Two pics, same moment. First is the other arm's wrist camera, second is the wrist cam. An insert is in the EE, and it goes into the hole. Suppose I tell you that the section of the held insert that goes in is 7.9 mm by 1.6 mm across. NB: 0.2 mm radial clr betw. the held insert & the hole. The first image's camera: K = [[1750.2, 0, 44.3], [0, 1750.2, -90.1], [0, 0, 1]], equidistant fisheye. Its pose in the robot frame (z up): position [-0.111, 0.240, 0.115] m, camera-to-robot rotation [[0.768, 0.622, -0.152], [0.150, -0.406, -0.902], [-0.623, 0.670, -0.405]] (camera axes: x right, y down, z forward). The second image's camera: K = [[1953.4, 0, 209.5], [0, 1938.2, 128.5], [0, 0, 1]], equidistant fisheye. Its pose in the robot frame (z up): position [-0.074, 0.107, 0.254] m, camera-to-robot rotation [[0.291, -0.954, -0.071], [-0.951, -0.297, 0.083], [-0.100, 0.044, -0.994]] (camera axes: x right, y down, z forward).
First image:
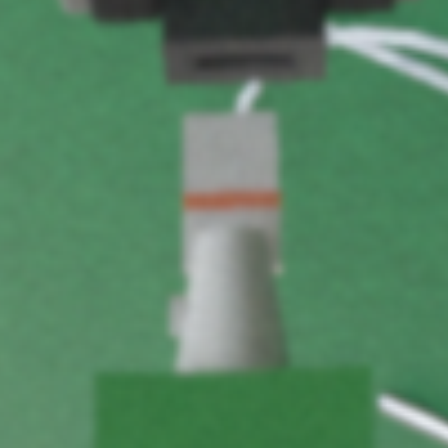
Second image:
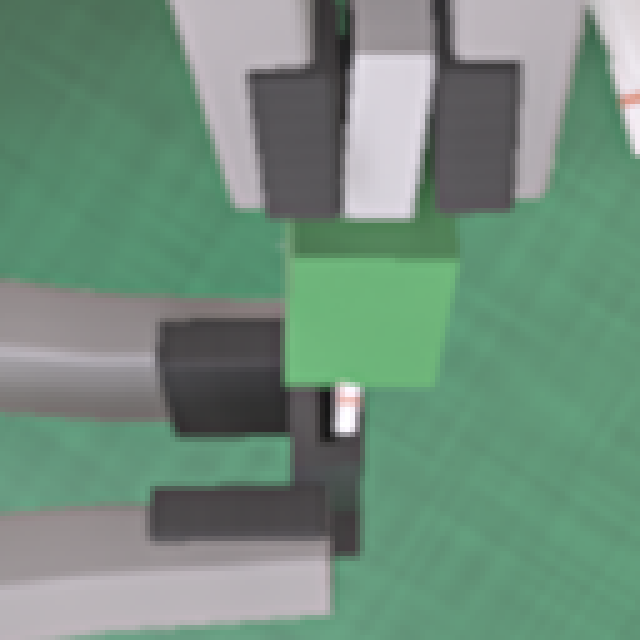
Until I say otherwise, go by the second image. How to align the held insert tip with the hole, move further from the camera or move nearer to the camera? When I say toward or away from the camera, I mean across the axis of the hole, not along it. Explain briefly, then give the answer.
The second image: tip at (344, 399), hole at (326, 404)
The first image: tip at (229, 116), hole at (245, 62)
Let g be the gap along the axis, d the offset away from the second image's camera, and s the offset to the right in the second image
s ≈ 1.9 mm
In the second image it looks 0.5 mm out along the axis: 0.44 g + 0.9 d - 0.01 s = 0.5
In the first image it looks 4.6 mm out along the axis: 0.88 g + 0.47 s = 4.6
Solving: g = 4.2 mm, d = -1.5 mm
Final answer: further

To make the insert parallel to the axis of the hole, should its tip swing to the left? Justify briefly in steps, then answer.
Tip at (344, 399)
50 mm back along its center line: (376, 124)
If it were straight, that would be at (346, 123)
The difference has a component of 29.8 px to the right
At about 12.44 px/mm, that's 29.8 / 12.44 = 2.4 mm
Its rear end leans asin(2.4 / 50) = 3° that way, so its tip points to the left
Final answer: no
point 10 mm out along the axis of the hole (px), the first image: (248, 169)
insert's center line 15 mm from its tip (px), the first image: (233, 284)
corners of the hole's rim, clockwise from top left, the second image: (316, 369), (336, 369), (336, 440), (316, 440)
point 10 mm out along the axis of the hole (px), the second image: (326, 360)
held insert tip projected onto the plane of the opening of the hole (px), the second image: (344, 417)
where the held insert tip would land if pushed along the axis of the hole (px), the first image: (228, 73)
